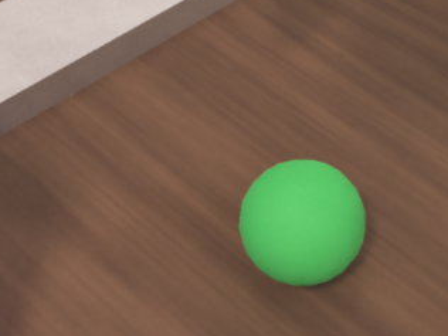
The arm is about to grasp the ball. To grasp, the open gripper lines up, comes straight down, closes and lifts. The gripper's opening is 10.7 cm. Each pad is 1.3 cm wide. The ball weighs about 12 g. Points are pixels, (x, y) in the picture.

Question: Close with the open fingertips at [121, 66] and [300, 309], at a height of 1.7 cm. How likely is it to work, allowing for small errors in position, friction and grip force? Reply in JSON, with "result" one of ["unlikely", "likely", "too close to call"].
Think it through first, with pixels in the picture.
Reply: Way in: clear.
The fingers overlap it by 1.5 cm from their tips.
They only catch its edge, so the first finger pushes it aside.
Answer: {"result": "unlikely"}
